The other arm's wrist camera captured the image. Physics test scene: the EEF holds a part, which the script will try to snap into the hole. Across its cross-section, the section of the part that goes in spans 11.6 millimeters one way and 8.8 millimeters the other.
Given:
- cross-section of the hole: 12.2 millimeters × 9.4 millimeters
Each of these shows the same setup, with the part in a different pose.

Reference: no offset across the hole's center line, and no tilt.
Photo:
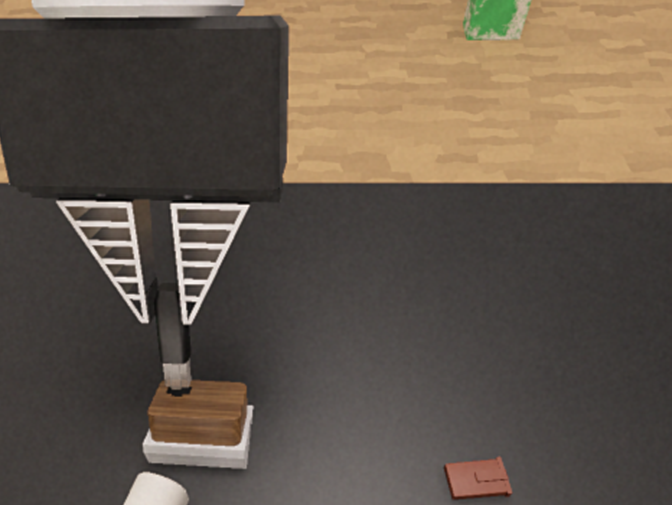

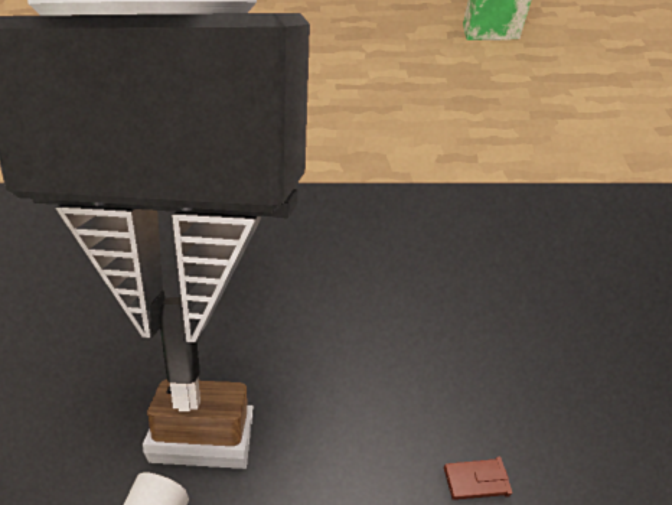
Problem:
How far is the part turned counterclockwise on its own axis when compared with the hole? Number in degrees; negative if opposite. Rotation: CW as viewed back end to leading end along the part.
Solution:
-1
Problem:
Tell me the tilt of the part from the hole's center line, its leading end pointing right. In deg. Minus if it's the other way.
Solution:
1
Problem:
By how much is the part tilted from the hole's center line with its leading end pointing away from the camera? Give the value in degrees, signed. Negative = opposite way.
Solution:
-5
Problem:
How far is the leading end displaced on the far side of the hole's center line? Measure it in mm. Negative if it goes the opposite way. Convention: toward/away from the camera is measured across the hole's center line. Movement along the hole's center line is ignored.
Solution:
-21.0
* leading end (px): (187, 405)
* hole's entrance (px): (179, 390)

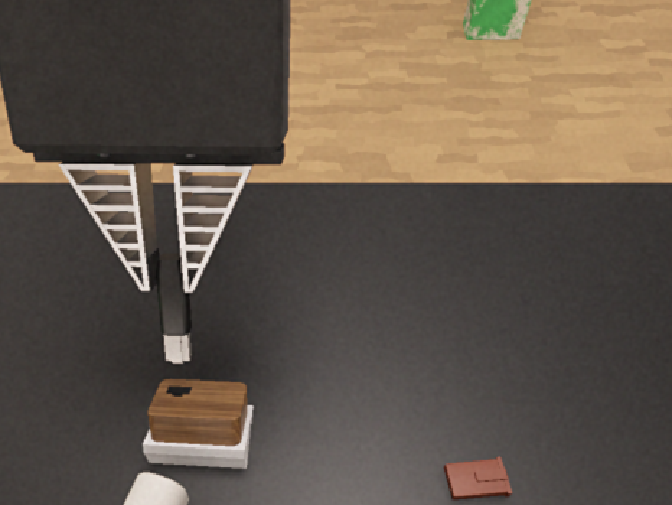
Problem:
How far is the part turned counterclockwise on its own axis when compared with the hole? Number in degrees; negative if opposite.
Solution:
3
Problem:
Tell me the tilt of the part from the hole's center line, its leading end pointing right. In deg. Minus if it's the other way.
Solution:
-1
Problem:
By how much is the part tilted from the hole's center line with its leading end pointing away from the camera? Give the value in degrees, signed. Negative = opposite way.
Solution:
-2
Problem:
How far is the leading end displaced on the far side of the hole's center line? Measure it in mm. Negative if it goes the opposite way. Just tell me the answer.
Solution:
5.2
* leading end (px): (178, 357)
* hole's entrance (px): (179, 390)

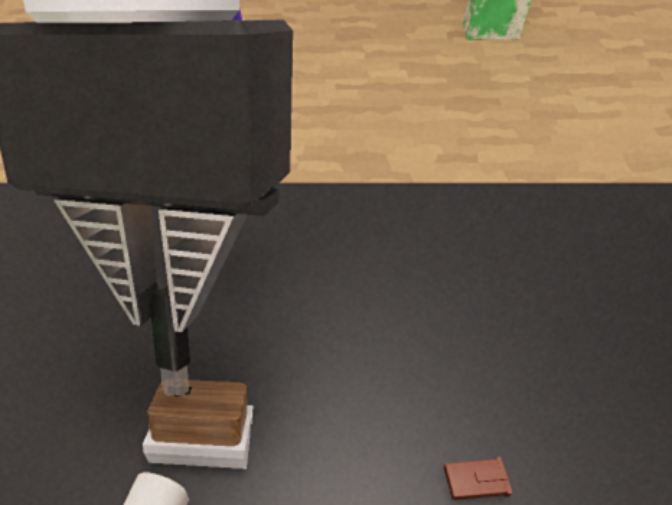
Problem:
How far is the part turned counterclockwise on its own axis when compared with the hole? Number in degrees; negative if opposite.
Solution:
-26
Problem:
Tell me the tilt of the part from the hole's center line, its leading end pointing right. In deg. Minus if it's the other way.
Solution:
0
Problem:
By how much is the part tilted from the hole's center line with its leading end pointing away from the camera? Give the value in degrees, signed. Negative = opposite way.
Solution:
-2
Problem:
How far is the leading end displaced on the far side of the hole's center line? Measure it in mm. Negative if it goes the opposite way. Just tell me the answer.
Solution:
-4.3
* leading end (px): (175, 390)
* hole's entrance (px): (179, 390)

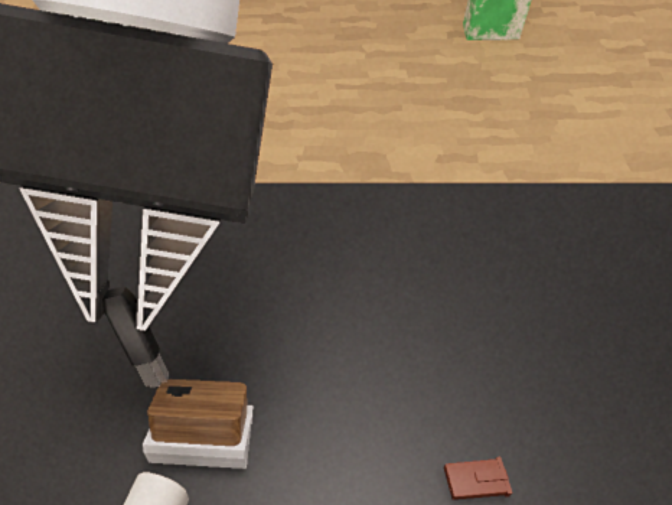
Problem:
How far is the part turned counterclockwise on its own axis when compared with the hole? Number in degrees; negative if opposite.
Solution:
3
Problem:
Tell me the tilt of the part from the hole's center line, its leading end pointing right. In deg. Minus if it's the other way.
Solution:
17
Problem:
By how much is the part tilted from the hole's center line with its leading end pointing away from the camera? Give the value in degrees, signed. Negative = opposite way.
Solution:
1
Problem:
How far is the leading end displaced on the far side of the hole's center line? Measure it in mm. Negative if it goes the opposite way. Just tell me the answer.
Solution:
5.3
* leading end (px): (157, 380)
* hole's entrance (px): (179, 390)

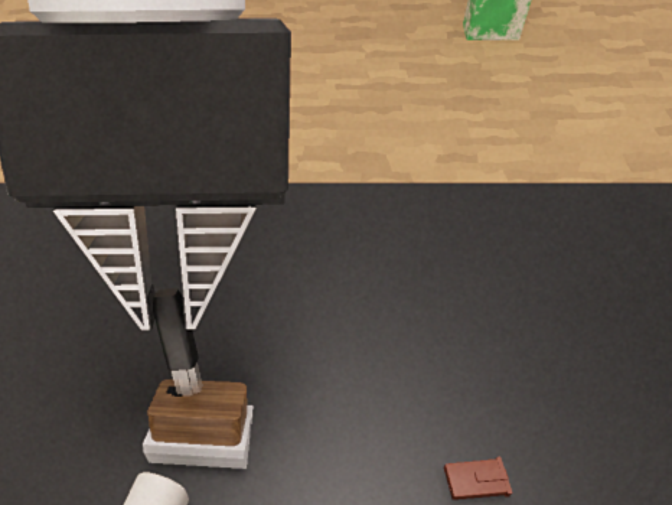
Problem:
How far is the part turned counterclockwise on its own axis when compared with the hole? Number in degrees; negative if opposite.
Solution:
-1
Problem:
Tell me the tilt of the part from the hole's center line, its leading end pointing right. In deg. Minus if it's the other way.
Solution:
8
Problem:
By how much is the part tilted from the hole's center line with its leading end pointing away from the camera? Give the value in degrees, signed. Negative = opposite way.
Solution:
-3
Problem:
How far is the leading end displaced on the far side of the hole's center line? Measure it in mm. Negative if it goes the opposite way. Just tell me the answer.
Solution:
-5.9
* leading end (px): (190, 390)
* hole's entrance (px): (179, 390)

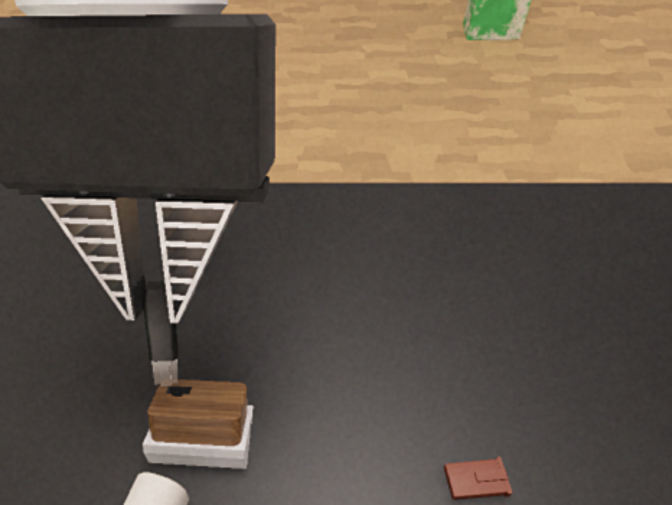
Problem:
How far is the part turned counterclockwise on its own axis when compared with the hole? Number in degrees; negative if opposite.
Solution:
10
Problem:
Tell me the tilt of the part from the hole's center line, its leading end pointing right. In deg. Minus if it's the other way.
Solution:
0
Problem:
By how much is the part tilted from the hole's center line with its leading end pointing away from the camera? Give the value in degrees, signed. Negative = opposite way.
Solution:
2
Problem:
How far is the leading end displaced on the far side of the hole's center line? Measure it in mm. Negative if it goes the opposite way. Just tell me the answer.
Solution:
3.1
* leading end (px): (166, 380)
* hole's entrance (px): (179, 390)

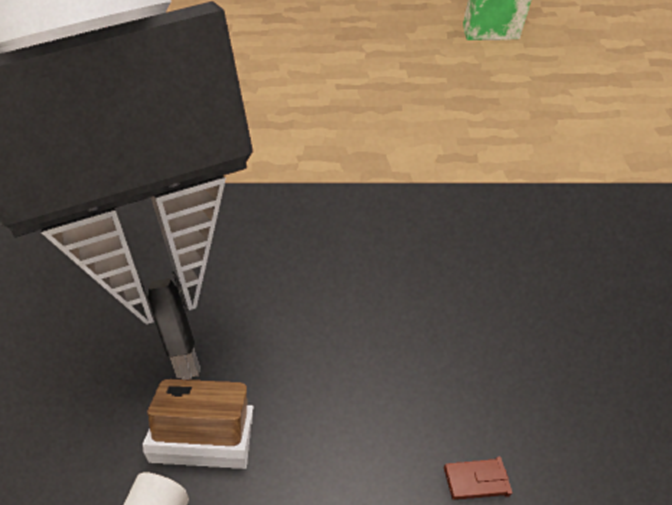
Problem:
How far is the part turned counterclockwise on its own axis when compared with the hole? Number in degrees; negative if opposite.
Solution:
2
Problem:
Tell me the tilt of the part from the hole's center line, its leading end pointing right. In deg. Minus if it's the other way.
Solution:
11
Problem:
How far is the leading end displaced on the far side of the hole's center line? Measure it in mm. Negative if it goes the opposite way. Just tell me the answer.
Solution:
12.7
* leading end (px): (188, 373)
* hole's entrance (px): (179, 390)
